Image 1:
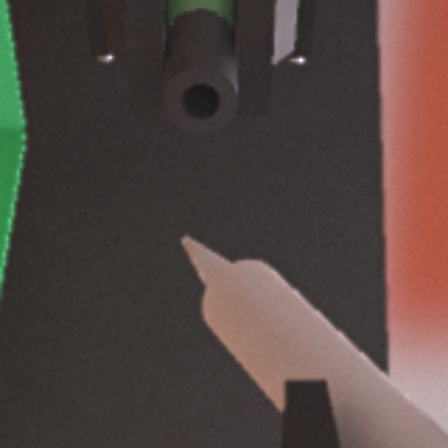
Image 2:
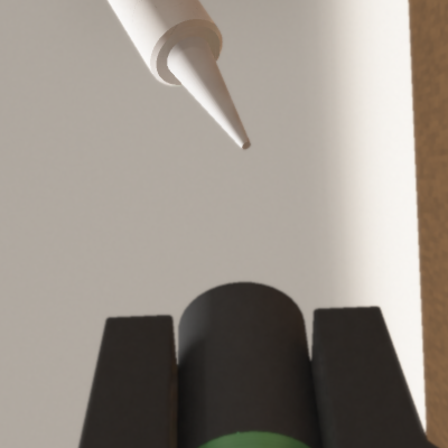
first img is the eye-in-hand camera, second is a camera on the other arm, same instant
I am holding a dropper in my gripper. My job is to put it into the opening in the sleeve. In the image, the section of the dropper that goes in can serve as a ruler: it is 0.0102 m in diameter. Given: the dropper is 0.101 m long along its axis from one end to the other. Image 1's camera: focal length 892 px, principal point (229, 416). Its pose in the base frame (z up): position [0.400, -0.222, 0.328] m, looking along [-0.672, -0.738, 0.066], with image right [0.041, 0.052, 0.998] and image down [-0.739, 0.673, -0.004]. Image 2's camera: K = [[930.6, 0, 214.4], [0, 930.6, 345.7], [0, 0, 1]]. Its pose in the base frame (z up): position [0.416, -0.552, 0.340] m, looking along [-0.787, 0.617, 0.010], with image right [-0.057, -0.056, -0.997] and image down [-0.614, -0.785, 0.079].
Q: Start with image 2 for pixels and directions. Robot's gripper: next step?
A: Swing the dropper's tail end 22° right and 17° farther from the camera, pivoting on its tip. Move the dropper 3.4 mm left. Then slide it straight in.
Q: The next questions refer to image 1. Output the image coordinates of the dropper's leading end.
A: (186, 240)
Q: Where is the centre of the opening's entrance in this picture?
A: (200, 101)
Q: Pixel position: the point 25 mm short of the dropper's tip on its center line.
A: (230, 287)
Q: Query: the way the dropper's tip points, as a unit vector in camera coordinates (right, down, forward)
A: [-0.41, -0.54, 0.74]
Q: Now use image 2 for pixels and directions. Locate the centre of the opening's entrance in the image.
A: (241, 331)
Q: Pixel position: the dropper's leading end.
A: (246, 145)
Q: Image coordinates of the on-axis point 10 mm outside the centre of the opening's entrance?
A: (239, 291)
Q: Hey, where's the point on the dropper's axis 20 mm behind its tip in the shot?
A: (206, 83)
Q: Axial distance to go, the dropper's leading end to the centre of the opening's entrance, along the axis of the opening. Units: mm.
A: 56.9 mm
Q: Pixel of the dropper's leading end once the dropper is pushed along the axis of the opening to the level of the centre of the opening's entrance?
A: (263, 330)
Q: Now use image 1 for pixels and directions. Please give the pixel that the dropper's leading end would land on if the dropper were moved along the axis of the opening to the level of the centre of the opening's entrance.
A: (188, 101)
